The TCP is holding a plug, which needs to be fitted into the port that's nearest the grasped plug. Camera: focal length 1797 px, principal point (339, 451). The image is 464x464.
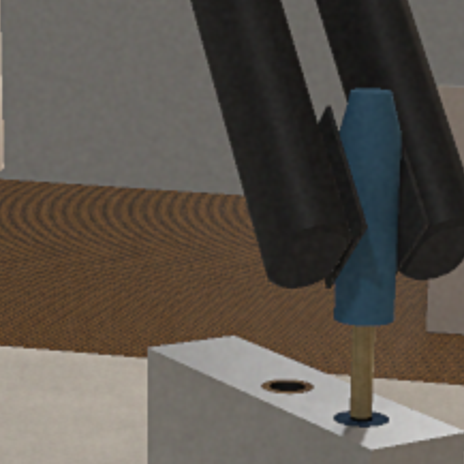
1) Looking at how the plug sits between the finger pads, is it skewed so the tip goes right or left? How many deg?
Right, 0.3°
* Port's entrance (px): (361, 418)
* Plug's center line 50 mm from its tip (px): (370, 134)
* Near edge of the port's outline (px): (361, 422)
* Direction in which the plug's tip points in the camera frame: [-0.03, 0.95, 0.31]
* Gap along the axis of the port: 0 mm
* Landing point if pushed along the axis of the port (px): (360, 418)
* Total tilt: 0.2°
